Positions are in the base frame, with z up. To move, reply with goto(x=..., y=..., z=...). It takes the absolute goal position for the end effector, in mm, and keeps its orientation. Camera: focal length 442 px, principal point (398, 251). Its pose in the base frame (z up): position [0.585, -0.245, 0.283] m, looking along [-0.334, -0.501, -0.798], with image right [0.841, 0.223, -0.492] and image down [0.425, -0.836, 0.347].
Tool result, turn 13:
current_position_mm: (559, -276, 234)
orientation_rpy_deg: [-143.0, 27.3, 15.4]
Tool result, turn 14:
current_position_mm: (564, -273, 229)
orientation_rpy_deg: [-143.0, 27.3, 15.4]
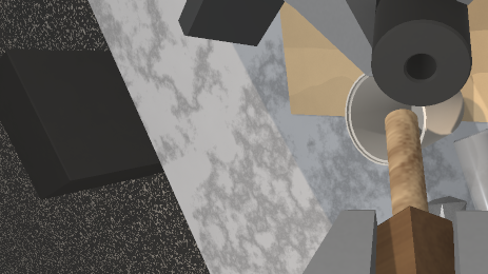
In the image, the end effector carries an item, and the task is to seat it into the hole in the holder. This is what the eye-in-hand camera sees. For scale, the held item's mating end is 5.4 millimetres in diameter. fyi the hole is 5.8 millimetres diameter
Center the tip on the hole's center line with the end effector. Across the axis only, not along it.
goto(x=567, y=-275, z=225)

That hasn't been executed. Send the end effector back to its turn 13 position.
goto(x=559, y=-276, z=234)
